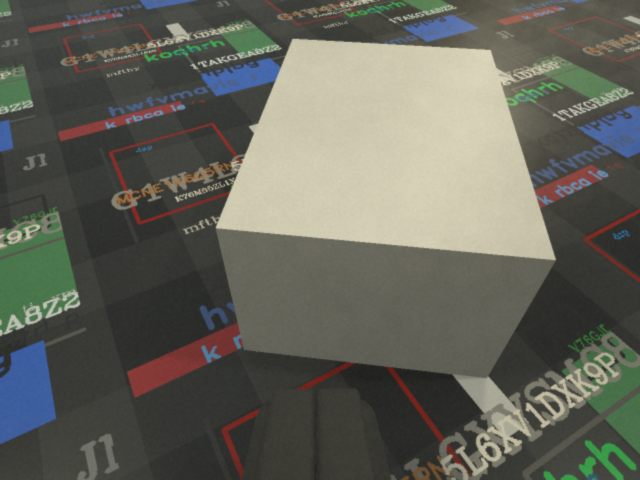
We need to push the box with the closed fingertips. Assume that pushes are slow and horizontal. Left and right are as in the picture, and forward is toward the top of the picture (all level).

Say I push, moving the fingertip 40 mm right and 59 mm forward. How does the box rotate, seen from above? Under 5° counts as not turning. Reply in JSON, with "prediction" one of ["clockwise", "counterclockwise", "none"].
{"prediction": "counterclockwise"}

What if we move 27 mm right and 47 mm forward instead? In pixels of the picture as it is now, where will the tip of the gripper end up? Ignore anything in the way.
[411, 274]
